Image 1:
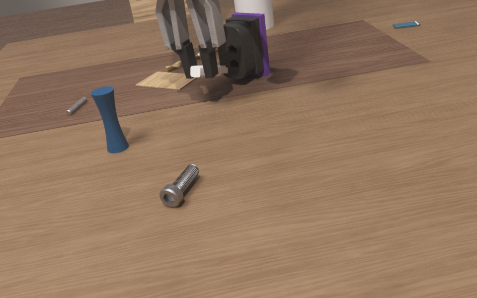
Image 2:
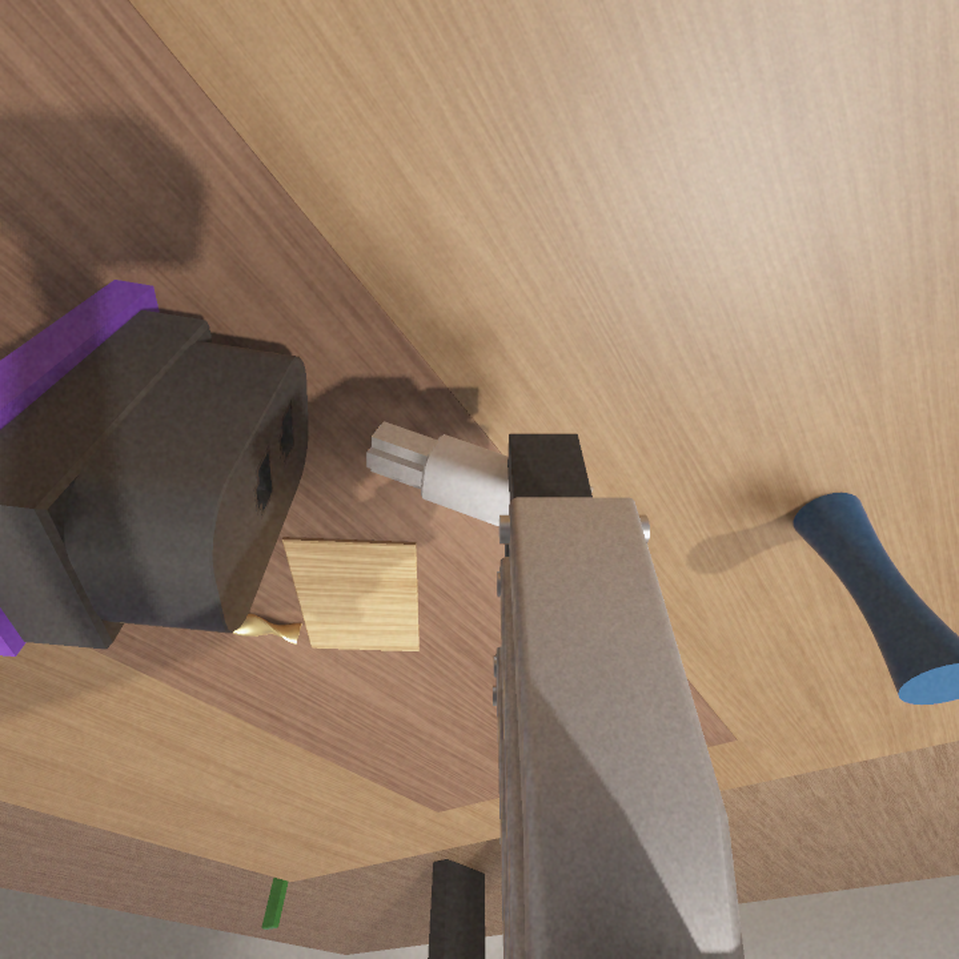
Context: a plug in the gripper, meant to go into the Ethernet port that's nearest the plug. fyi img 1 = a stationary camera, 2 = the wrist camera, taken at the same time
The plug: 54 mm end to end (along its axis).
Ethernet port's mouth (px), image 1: (234, 64)
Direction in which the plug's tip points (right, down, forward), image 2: [-0.93, -0.33, 0.13]
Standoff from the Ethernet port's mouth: 22 mm
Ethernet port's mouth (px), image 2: (287, 433)
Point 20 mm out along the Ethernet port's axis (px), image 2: (369, 445)
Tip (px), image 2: (376, 446)
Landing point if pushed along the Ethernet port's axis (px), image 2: (287, 433)
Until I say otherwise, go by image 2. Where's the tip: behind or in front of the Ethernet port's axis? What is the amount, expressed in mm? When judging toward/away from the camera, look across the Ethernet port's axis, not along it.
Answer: 0 mm
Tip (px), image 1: (224, 70)
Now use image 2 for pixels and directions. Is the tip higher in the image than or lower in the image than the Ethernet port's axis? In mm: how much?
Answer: 0 mm
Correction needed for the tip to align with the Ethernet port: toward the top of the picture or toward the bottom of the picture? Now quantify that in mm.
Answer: 0 mm
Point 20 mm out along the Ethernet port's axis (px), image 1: (224, 69)
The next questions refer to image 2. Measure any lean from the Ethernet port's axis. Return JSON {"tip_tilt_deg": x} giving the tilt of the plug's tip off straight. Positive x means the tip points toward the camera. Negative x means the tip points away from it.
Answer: {"tip_tilt_deg": -15}
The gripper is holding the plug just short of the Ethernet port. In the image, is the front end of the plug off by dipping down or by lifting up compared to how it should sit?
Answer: up
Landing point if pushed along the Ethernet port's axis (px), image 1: (234, 64)
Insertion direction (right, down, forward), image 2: [-0.98, -0.13, -0.12]
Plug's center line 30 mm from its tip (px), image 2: (488, 486)
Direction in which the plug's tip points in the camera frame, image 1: [0.58, -0.16, 0.80]
